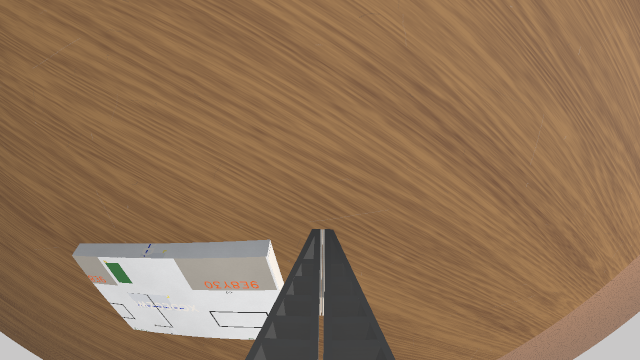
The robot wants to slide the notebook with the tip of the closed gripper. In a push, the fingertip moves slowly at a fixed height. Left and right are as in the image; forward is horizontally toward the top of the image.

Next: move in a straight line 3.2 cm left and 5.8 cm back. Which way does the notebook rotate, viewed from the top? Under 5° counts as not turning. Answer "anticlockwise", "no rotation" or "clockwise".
clockwise

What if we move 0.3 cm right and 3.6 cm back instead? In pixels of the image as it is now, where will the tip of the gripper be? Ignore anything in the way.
[327, 286]

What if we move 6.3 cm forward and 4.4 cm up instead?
[322, 177]

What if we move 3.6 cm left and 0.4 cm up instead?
[242, 243]

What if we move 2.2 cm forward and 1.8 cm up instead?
[322, 232]

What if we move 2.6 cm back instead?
[322, 275]

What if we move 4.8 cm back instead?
[322, 299]
